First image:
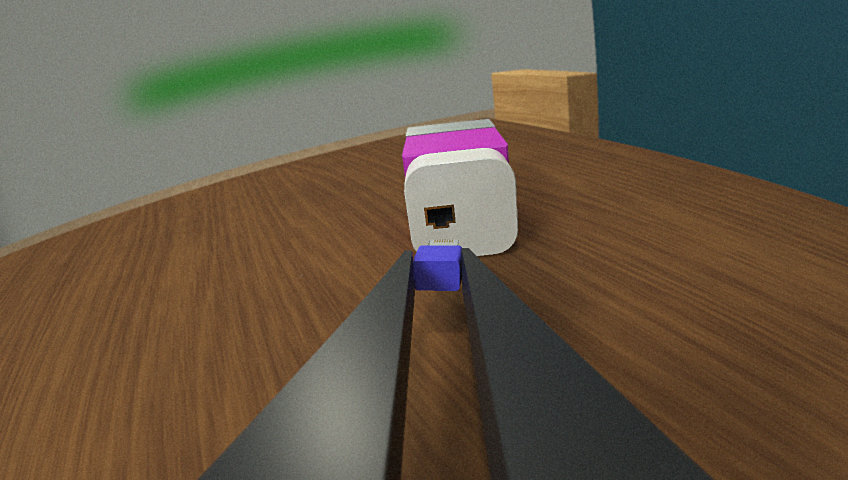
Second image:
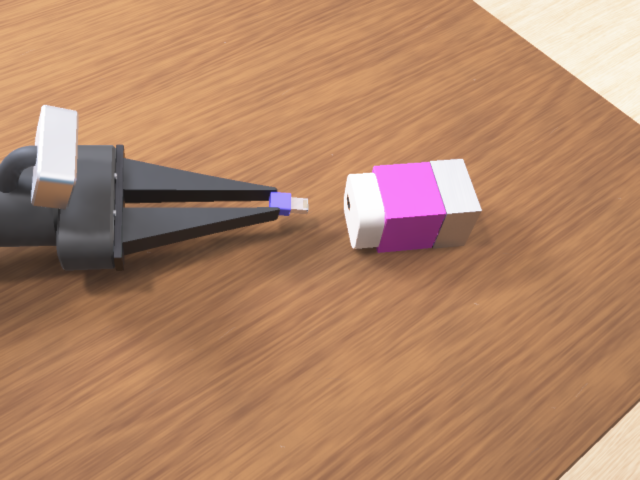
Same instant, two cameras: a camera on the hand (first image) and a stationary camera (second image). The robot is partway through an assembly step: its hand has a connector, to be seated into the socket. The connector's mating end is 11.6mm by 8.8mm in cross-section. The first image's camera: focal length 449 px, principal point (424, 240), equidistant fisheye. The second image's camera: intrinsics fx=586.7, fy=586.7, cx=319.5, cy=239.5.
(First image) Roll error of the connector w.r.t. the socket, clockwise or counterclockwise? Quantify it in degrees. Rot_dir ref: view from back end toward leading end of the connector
4 degrees clockwise
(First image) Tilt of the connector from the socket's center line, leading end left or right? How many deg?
6 degrees right
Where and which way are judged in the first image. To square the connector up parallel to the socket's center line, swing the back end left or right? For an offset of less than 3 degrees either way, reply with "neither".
right
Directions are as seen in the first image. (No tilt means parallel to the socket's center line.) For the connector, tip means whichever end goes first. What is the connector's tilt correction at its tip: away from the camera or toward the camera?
The tip needs 8° toward the camera.
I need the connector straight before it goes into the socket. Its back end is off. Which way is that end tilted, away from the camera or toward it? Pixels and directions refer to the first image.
Toward the camera.
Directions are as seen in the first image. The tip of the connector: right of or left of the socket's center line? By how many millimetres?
1.0 mm right
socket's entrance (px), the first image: (439, 215)
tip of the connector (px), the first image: (444, 247)
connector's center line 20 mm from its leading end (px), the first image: (439, 263)
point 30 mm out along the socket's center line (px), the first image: (441, 241)
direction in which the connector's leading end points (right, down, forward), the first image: [0.13, -0.29, 0.95]
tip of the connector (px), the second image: (307, 206)
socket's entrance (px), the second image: (348, 202)
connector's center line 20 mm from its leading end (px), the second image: (284, 204)
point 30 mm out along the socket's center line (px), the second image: (314, 204)
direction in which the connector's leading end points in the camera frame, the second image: [0.98, 0.08, 0.20]
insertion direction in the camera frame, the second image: [0.99, -0.09, 0.14]
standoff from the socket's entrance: 35.7 mm
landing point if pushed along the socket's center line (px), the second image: (348, 203)
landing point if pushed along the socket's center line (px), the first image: (442, 215)
